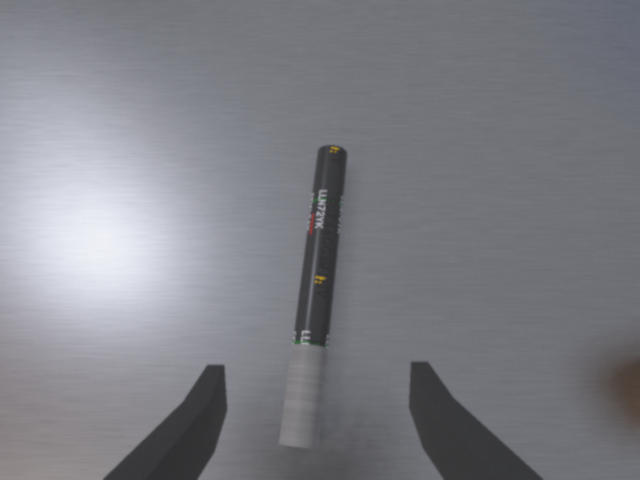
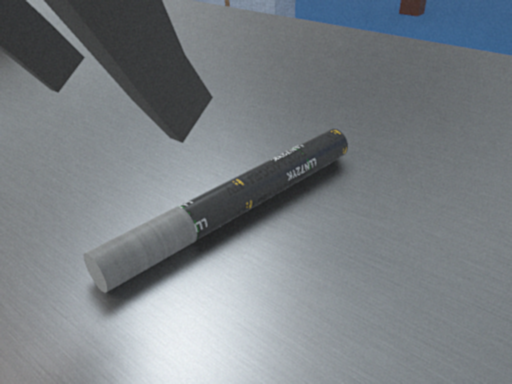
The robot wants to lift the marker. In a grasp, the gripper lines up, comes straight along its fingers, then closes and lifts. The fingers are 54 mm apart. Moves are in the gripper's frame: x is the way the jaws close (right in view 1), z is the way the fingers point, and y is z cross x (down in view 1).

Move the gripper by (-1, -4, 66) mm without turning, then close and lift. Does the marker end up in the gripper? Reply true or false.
false

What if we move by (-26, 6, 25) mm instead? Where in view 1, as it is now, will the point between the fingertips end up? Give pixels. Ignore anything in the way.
(242, 363)

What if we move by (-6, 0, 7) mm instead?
(298, 375)
